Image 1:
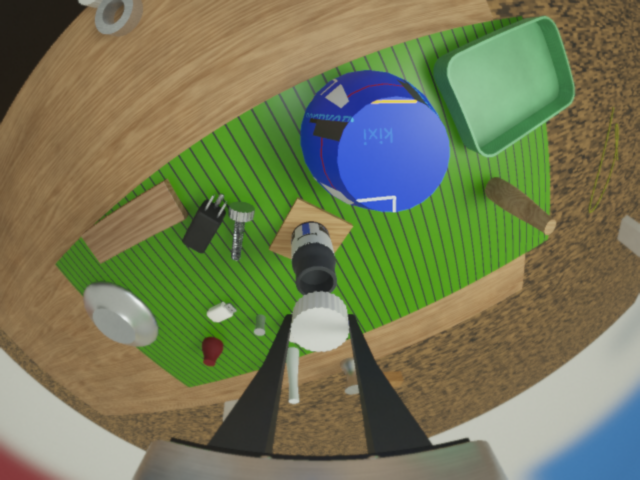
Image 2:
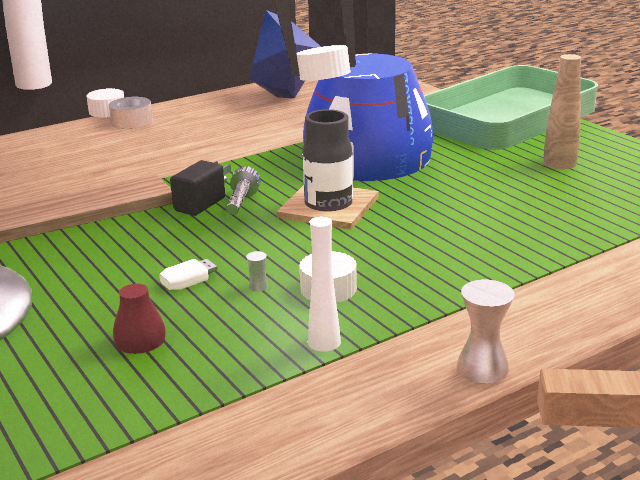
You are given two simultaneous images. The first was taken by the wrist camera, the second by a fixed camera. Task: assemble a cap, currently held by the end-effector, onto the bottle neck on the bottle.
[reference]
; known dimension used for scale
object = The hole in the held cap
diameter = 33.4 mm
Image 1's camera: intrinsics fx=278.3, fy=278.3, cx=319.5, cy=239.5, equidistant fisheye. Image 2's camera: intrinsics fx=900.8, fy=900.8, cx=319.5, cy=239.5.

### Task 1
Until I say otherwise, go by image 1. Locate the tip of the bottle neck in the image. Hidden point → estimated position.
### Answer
(316, 283)
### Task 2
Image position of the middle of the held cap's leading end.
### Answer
(319, 313)
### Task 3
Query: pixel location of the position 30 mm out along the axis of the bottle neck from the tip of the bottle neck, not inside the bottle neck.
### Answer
(320, 310)
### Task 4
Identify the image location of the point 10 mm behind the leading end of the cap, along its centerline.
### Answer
(319, 322)
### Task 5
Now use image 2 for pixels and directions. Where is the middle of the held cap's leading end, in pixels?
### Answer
(325, 75)
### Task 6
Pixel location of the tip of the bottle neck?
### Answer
(326, 116)
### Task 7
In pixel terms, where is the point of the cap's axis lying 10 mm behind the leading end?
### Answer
(323, 61)
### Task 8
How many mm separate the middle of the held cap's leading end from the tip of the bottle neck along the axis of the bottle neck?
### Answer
32.0 mm
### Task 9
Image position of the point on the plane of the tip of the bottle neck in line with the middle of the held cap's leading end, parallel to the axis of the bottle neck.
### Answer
(326, 116)
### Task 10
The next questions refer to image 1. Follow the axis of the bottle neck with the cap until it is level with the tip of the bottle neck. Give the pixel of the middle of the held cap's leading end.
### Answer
(316, 284)
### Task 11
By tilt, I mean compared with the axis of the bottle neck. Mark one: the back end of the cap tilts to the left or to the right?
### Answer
left
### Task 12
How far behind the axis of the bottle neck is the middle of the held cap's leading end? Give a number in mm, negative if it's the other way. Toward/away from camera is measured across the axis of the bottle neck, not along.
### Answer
+1.0
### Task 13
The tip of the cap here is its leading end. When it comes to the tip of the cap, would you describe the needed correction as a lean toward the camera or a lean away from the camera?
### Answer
Toward
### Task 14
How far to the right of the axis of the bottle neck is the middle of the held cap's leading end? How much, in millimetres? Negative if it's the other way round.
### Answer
-0.6
